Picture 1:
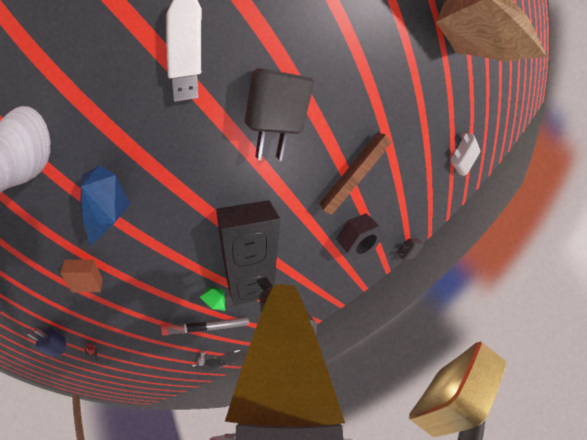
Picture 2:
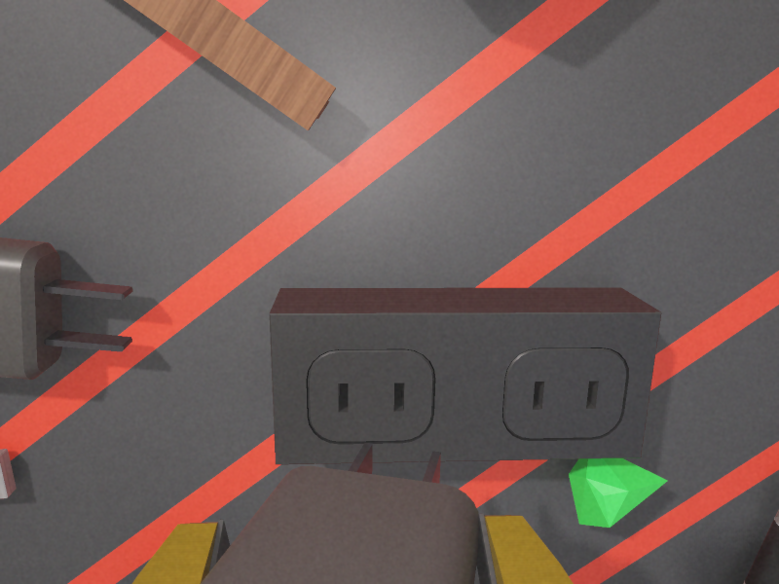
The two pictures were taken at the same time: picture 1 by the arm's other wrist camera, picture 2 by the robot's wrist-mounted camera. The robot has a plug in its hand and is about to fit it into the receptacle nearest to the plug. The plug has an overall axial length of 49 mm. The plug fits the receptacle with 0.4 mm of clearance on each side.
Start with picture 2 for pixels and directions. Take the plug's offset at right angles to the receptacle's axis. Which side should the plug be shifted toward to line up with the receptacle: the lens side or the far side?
the lens side
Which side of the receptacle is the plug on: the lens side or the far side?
the far side
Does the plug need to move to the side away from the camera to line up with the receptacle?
No
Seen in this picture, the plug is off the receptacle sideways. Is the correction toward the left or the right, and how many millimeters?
Toward the left, 5 mm
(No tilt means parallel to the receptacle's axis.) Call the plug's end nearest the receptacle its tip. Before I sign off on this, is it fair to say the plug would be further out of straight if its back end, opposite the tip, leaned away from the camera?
No
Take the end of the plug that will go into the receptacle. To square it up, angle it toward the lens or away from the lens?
Toward the lens
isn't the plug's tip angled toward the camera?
no
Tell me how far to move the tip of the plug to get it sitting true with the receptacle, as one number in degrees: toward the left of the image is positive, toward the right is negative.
16°
